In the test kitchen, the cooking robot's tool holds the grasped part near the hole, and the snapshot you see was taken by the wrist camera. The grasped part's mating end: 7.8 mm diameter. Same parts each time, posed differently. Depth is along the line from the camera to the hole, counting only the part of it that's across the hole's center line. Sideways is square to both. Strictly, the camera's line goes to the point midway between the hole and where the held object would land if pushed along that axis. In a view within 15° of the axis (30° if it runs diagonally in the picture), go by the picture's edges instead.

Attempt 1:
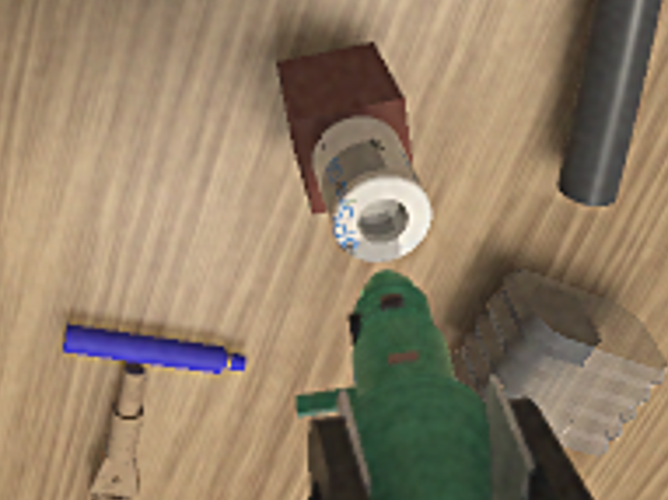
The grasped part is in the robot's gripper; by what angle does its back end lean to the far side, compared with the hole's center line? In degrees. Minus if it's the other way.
-2
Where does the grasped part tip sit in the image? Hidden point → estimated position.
(386, 285)
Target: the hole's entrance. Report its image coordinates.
(383, 221)
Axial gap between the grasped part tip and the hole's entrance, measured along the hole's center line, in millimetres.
29 mm

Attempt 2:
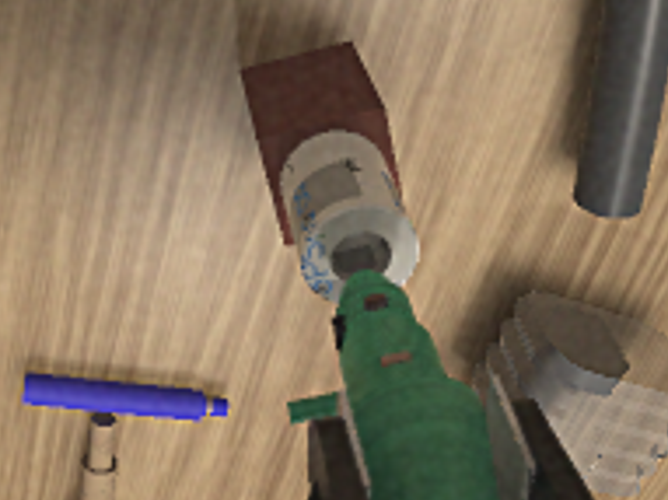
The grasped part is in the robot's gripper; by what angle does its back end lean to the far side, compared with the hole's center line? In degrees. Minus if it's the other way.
0
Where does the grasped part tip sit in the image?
(364, 285)
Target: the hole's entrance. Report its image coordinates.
(361, 258)
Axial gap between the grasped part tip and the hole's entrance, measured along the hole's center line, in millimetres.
2 mm

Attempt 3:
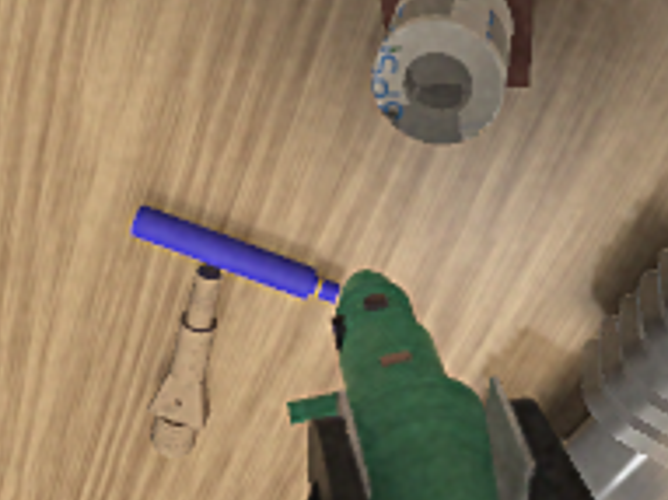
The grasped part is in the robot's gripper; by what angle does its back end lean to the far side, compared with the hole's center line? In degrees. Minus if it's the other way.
-3
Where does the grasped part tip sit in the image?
(364, 285)
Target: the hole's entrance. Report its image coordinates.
(437, 85)
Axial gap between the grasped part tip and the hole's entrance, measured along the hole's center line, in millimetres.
1 mm

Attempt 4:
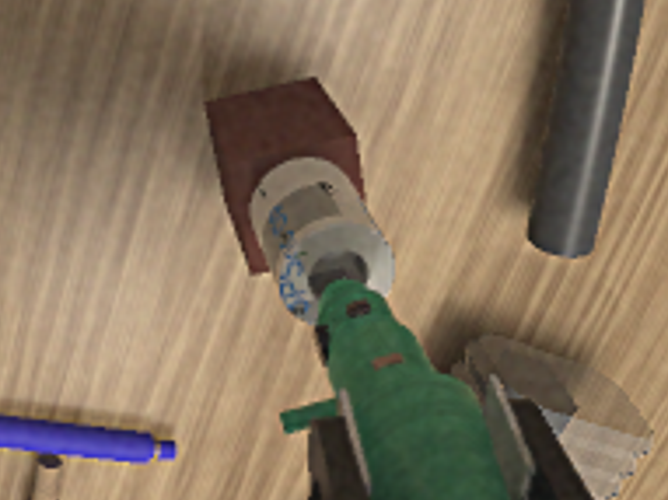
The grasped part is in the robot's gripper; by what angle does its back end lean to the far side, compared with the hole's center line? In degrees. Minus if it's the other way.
2
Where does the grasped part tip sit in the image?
(340, 294)
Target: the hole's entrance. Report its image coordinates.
(338, 277)
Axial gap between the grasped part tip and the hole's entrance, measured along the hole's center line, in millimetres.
1 mm

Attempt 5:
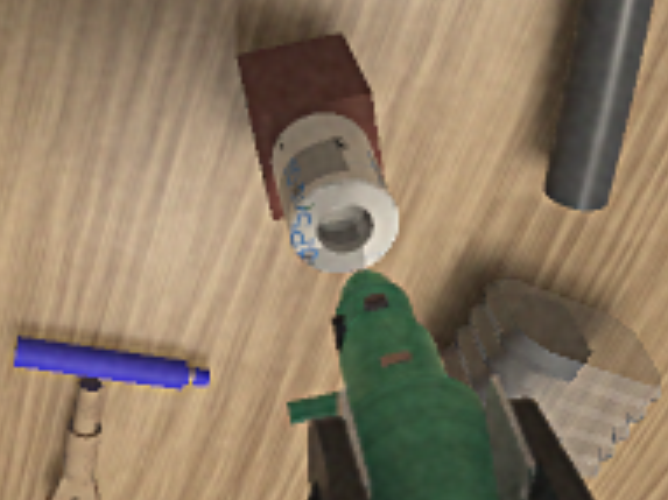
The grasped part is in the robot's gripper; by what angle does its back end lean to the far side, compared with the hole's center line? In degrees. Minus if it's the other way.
0
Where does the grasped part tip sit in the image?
(364, 285)
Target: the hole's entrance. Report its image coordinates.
(345, 228)
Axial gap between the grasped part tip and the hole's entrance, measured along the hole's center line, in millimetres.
15 mm

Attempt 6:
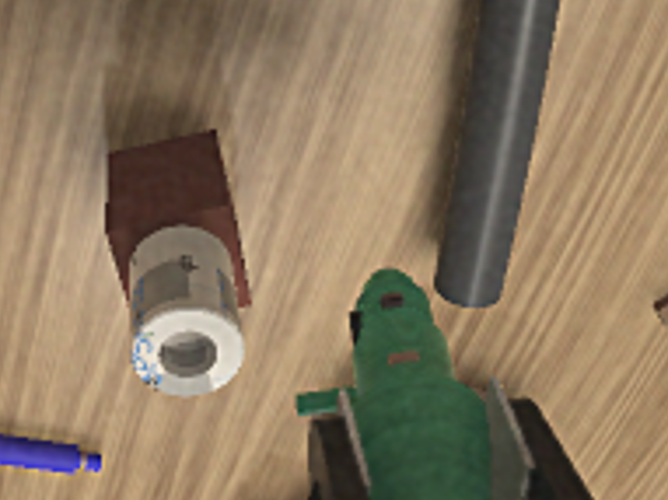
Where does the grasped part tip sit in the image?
(386, 283)
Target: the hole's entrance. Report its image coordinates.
(187, 354)
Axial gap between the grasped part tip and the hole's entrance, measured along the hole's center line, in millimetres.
4 mm

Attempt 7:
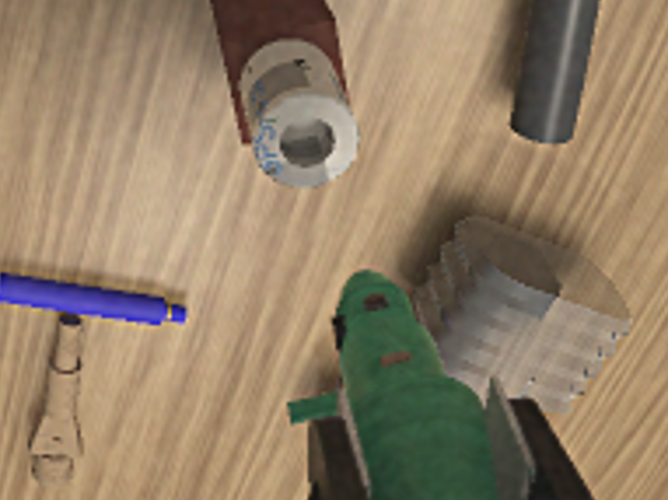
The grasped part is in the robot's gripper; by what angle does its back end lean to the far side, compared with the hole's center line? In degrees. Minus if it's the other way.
0
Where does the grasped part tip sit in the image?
(364, 285)
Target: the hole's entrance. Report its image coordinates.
(307, 142)
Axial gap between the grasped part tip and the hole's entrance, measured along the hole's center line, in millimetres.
28 mm

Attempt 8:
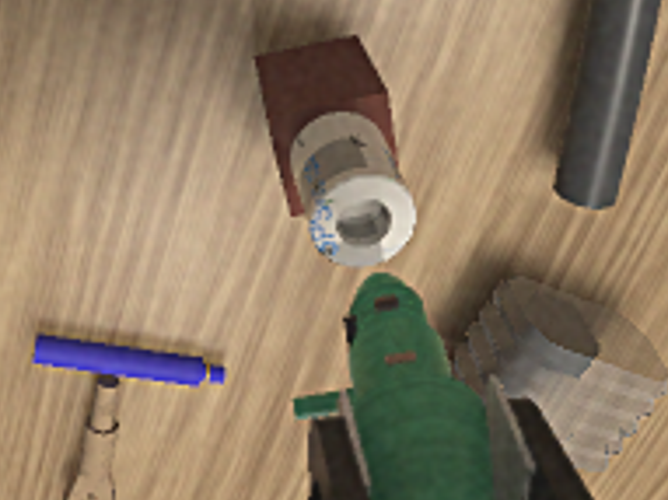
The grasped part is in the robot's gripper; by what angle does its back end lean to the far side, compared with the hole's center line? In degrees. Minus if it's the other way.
-2
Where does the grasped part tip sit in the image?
(379, 287)
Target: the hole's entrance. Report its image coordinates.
(364, 223)
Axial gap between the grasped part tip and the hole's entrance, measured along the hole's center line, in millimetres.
19 mm
